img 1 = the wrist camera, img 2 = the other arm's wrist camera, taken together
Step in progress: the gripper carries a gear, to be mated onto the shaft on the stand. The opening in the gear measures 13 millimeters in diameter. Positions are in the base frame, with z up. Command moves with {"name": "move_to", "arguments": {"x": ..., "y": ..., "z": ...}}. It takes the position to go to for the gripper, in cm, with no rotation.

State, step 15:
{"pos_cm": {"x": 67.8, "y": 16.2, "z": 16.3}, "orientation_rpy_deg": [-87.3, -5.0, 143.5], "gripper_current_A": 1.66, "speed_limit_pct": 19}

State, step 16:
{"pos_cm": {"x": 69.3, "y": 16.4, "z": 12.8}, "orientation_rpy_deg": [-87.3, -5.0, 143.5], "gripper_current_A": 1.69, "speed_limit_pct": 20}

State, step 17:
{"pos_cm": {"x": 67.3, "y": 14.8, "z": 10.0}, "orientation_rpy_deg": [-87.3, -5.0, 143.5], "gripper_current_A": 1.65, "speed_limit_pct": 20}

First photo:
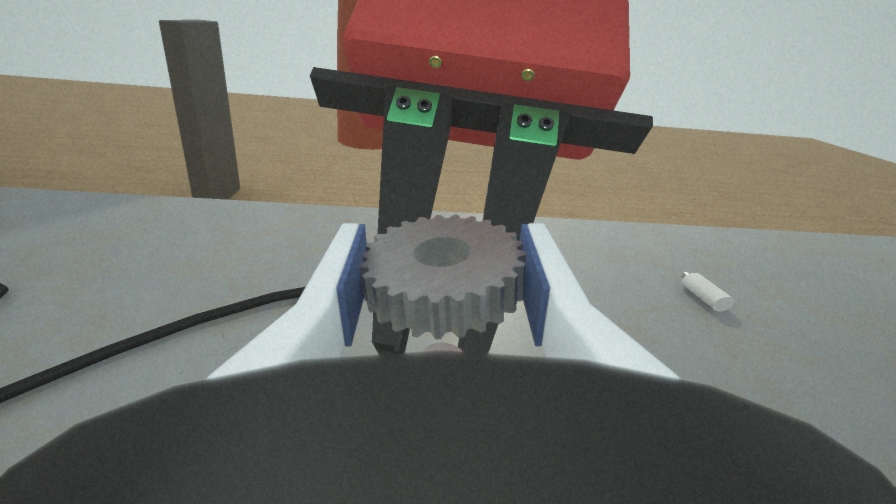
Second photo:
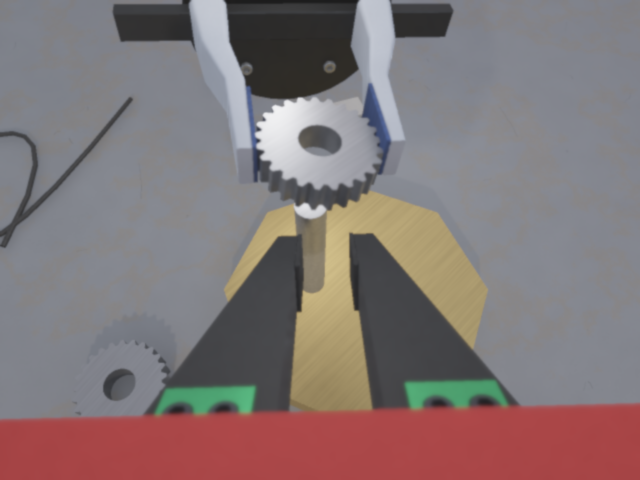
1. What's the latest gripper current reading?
1.65 A
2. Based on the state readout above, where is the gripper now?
{"x": 67.3, "y": 14.8, "z": 10.0}
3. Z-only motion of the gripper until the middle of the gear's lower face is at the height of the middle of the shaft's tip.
{"name": "move_to", "arguments": {"x": 67.3, "y": 14.8, "z": 7.8}}
